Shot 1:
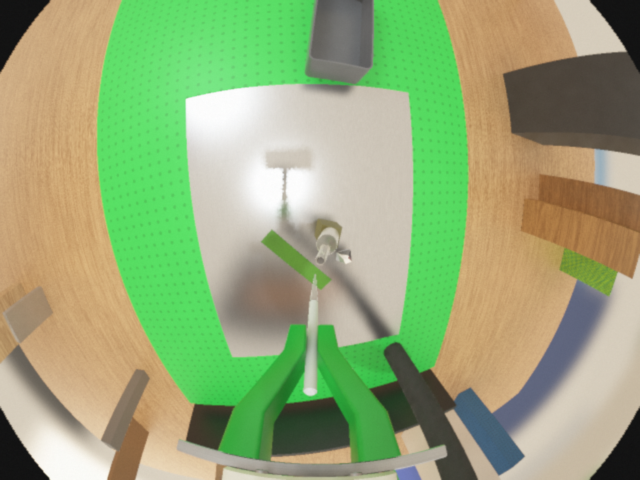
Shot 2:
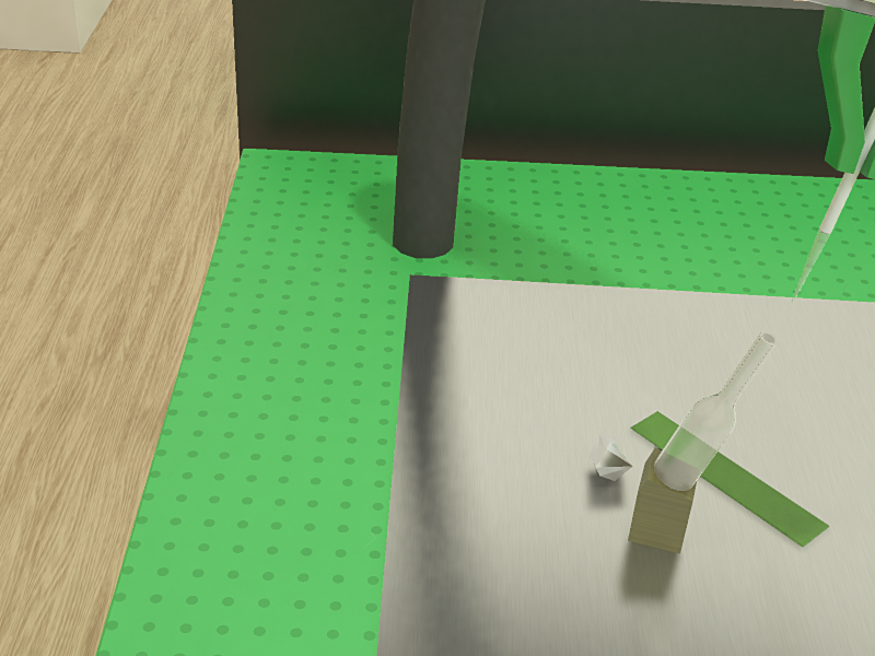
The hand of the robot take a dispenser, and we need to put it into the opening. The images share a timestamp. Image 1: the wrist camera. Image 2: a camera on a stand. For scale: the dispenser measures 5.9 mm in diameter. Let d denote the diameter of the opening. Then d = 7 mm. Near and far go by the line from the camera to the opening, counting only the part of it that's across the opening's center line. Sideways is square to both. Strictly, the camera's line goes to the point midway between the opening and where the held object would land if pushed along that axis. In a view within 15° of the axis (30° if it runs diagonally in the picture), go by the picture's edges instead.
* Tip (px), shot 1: (315, 274)
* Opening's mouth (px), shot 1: (320, 260)
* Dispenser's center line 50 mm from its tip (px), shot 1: (313, 308)
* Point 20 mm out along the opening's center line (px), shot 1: (317, 267)
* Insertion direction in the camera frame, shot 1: [0.13, -0.23, 0.97]
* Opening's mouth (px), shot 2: (768, 338)
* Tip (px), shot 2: (792, 302)
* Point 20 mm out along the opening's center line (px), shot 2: (788, 310)
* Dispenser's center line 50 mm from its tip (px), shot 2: (830, 218)
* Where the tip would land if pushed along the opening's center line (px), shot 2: (770, 332)
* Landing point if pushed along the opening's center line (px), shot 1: (318, 265)

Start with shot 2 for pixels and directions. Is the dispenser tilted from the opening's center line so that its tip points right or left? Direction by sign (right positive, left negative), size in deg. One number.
8.8

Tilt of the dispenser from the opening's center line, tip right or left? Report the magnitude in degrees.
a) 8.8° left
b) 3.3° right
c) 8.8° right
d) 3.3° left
c

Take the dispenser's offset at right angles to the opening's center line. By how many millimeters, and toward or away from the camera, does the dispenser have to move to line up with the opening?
5.6 mm toward the camera.

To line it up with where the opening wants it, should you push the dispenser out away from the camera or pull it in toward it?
Pull in

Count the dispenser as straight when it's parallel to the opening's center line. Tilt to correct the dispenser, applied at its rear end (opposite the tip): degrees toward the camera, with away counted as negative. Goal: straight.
1.6°

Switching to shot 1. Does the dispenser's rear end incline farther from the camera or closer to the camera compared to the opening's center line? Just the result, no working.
Farther

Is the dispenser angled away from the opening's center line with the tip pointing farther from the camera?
No

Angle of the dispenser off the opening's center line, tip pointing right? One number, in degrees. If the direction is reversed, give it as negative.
-8.6

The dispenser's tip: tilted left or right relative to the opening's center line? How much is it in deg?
Left, 8.6°
